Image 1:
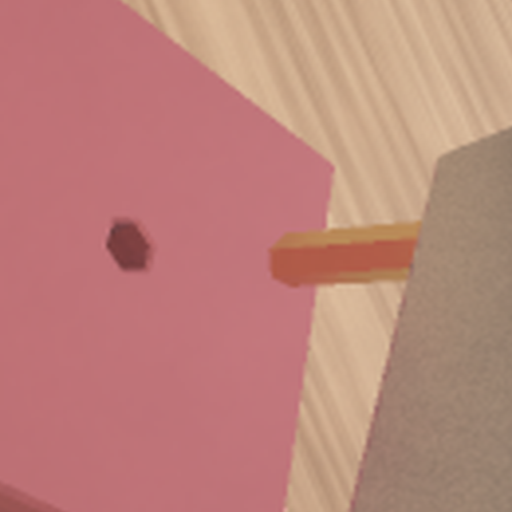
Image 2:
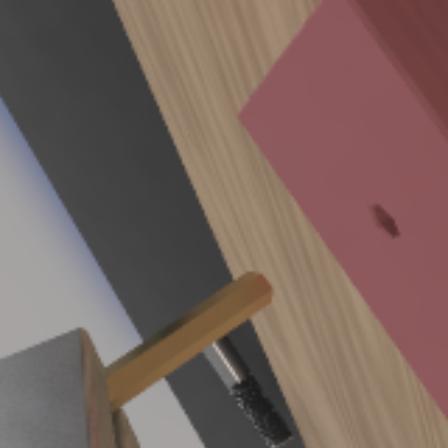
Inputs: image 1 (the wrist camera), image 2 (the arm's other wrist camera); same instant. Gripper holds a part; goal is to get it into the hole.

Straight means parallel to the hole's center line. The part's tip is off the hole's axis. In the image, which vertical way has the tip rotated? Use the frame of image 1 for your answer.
Up

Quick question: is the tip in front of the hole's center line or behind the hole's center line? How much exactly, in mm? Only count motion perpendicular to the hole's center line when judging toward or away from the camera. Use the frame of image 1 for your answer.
4.5 mm in front

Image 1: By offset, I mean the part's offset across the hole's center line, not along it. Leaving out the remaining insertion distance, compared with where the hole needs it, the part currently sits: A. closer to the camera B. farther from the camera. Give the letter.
A

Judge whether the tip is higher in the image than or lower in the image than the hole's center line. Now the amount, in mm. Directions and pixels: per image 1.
7.5 mm lower

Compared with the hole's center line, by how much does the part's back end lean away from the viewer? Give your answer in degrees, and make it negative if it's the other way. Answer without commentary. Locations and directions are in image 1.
-13.7
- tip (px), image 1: x=285, y=260
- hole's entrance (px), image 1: x=131, y=245
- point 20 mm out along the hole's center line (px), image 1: x=279, y=173
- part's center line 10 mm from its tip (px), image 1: x=362, y=254
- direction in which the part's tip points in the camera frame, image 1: [-0.78, 0.15, 0.61]
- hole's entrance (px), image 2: x=384, y=222
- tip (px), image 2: x=261, y=285
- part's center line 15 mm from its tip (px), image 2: x=171, y=347
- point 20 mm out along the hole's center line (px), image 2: x=259, y=304
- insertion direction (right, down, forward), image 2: [0.83, -0.55, -0.02]
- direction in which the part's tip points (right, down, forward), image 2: [0.81, -0.51, 0.29]
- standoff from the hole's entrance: 20.1 mm
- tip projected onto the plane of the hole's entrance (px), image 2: x=396, y=196
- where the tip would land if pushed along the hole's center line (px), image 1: x=132, y=328
